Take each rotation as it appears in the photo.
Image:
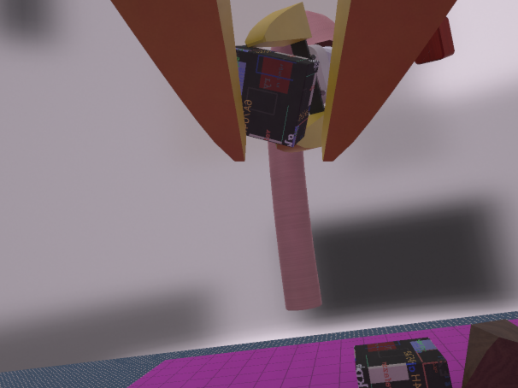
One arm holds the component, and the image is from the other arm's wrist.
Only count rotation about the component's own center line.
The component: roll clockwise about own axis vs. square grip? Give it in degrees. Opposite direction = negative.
27
